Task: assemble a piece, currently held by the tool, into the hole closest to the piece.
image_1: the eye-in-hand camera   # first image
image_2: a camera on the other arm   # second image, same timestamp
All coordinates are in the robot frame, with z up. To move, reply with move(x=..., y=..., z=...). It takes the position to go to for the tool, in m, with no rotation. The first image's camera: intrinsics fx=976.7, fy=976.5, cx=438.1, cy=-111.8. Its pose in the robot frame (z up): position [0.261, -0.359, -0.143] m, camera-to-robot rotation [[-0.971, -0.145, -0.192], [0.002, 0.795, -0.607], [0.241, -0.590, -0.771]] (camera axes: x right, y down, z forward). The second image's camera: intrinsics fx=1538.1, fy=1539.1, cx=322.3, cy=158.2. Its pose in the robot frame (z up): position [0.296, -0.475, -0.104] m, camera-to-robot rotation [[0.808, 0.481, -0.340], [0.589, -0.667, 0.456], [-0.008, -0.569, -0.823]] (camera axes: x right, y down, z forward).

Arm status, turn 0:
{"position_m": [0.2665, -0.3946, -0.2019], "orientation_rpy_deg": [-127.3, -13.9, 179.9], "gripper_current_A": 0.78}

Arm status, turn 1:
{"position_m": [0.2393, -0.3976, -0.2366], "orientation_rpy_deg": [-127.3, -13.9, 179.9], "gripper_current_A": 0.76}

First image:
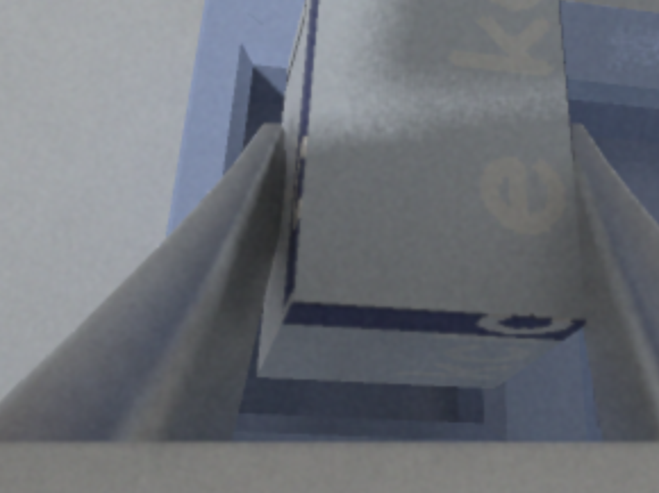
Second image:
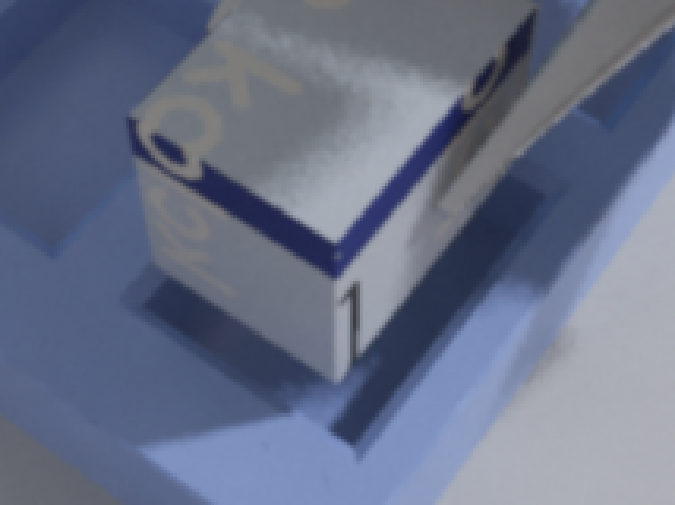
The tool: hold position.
move(x=0.2393, y=-0.3976, z=-0.2366)
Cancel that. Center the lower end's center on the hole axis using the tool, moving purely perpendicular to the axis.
move(x=0.2409, y=-0.3977, z=-0.2366)
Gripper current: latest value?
0.76 A
